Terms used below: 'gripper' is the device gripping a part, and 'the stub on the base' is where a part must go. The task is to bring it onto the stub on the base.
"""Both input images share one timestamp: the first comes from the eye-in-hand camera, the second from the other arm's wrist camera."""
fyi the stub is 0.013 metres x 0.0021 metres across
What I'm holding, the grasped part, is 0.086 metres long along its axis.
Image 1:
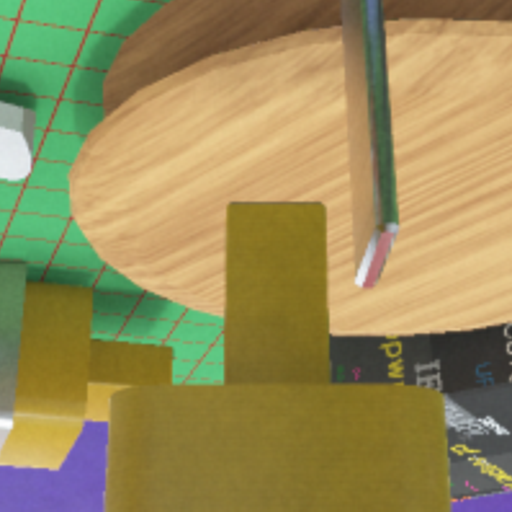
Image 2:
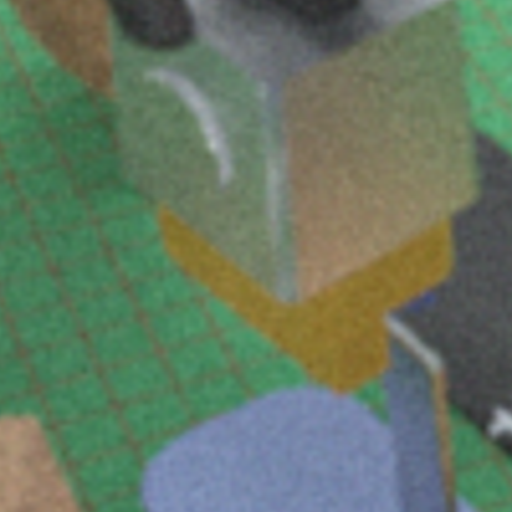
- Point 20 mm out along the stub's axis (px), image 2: [394, 213]
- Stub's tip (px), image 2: [408, 338]
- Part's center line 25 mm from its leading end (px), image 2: [303, 192]
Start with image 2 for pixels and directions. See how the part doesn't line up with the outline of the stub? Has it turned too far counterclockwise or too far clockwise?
counterclockwise
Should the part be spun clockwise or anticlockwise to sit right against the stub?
clockwise
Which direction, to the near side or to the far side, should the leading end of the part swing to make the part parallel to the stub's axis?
Near side
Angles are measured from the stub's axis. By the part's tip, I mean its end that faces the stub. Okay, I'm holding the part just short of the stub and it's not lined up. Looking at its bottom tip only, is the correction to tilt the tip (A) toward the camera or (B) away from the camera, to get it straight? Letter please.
A
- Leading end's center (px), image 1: [276, 241]
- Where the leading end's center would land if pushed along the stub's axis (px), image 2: [319, 349]
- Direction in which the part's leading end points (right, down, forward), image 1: [0.00, -0.84, 0.55]
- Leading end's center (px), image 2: [318, 343]
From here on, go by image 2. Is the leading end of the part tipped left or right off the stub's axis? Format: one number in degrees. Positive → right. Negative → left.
-2
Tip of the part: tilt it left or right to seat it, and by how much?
Right by 2°
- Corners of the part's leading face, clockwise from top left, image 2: [244, 319], [296, 289], [393, 368], [340, 400]
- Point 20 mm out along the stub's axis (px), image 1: [392, 499]
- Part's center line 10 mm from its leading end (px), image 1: [276, 362]
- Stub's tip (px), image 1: [377, 261]
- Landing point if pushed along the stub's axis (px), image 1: [276, 231]
